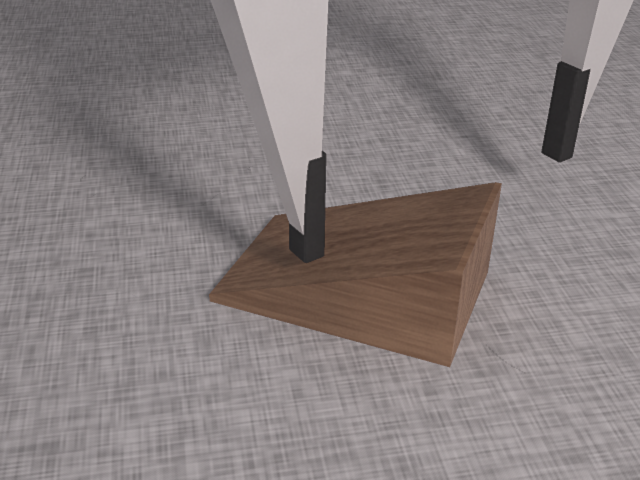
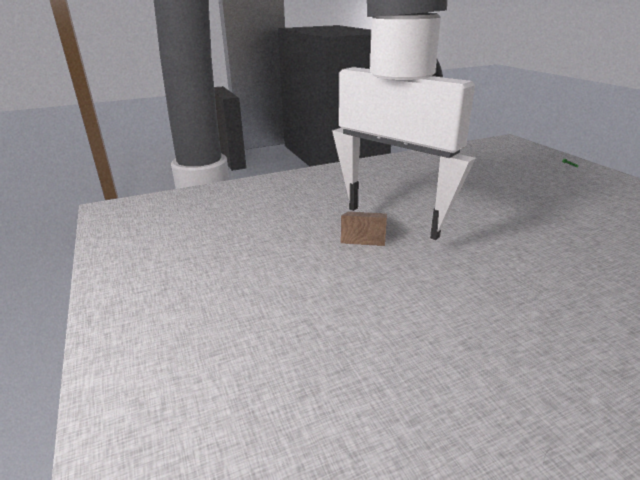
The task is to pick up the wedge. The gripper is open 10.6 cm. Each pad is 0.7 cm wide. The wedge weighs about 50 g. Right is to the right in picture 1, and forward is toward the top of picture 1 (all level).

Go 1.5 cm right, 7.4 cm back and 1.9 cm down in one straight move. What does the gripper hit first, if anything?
The wedge
